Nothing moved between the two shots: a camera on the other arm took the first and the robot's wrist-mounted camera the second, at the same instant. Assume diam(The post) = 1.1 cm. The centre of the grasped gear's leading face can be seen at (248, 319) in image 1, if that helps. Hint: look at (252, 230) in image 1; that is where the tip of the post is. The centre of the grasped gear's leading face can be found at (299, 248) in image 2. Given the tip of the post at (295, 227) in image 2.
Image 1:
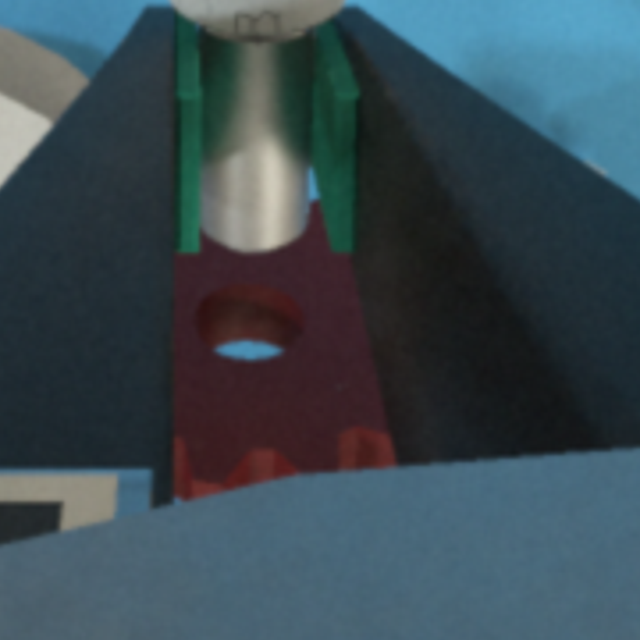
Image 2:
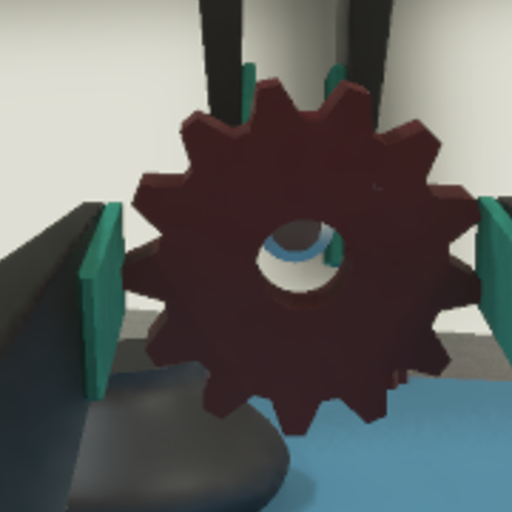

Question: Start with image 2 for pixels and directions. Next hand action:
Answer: It's lined up and straight, so slide it straight on.
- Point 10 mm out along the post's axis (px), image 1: (250, 308)
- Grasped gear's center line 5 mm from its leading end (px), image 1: (248, 357)
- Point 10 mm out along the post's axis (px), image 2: (300, 245)
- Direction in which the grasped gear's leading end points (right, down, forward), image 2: [-0.03, -0.21, 0.98]
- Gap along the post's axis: 11.5 mm
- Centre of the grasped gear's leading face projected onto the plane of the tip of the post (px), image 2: (294, 227)
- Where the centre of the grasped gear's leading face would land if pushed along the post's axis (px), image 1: (250, 230)
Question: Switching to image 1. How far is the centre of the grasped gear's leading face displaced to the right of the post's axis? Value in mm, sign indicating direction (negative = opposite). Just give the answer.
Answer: -0.2
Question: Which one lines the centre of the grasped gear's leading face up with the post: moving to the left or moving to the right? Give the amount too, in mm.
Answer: 0.2 mm right
